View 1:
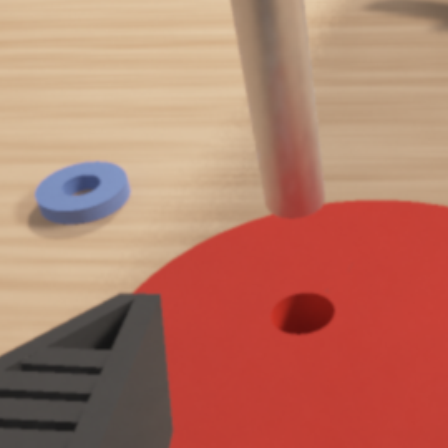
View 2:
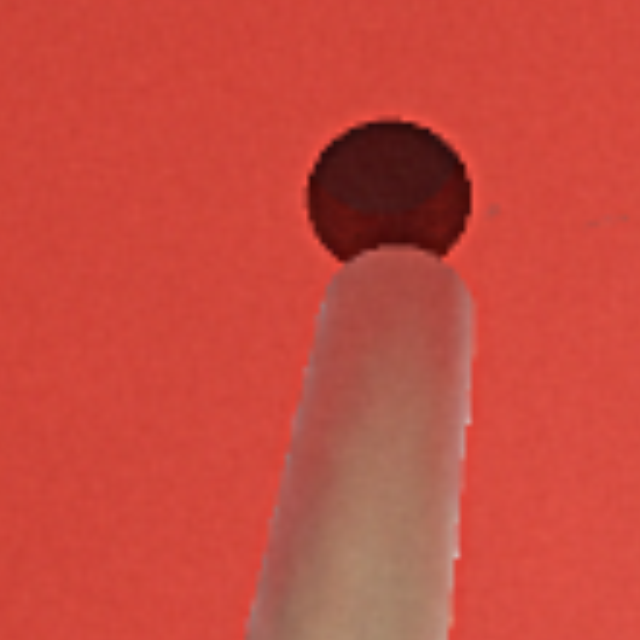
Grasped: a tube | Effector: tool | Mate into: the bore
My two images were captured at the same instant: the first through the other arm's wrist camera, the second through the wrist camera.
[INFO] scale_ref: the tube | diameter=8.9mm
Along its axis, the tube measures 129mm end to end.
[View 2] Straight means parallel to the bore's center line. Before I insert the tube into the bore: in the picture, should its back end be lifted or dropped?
Lifted
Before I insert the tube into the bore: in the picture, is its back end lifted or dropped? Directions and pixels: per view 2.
Dropped
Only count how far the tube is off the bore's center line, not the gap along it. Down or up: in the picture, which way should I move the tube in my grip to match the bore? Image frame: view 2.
up
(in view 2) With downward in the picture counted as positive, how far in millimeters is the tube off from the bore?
+1.9 mm
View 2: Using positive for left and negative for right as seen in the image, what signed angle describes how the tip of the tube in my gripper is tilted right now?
-4°
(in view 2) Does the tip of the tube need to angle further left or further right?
Further left
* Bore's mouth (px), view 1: (302, 313)
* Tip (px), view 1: (295, 198)
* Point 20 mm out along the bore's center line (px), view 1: (287, 211)
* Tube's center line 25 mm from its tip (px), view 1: (273, 42)
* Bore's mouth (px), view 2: (389, 198)
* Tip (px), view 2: (397, 319)
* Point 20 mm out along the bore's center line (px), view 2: (398, 275)
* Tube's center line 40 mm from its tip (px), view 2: (353, 599)
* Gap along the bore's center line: 2.28 cm
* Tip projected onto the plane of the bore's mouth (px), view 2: (387, 226)
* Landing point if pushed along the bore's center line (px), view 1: (312, 316)
